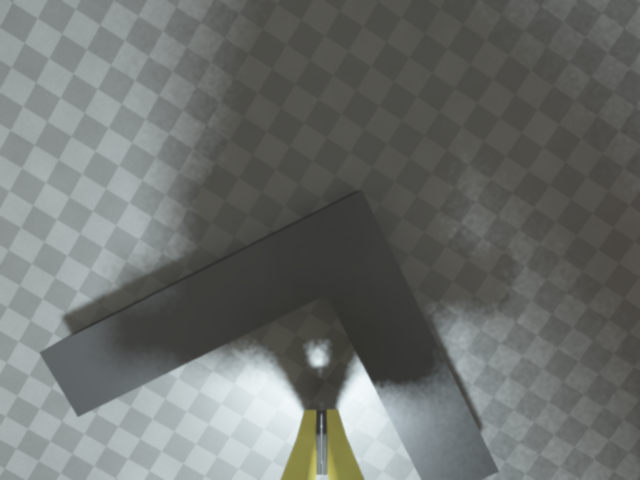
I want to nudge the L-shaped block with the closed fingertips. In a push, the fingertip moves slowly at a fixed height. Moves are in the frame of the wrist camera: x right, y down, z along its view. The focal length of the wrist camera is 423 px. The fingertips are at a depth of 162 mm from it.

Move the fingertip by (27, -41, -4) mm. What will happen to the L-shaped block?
It slides, and turns counterclockwise by about 20° (seen from above).

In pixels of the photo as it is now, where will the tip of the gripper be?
(393, 325)

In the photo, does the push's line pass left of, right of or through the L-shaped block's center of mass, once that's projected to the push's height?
Right of it
